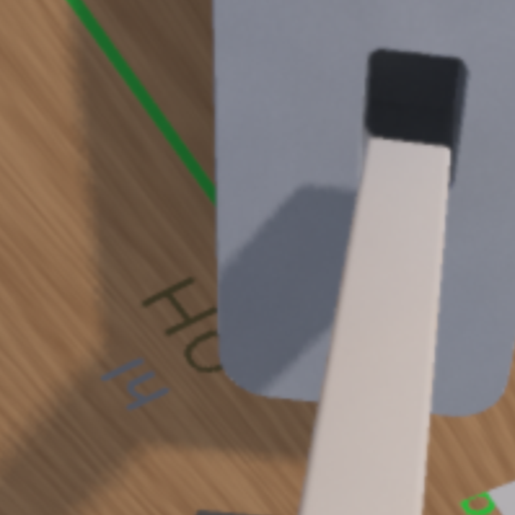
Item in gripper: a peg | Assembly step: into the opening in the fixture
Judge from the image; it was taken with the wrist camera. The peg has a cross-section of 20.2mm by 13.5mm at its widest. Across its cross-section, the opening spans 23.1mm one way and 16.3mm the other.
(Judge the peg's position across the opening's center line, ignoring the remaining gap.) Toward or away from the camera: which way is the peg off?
Away from the camera

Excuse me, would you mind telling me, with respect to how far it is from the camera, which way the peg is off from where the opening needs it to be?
Too far from the camera

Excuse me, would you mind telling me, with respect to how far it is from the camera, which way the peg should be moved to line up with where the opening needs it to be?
Nearer the camera
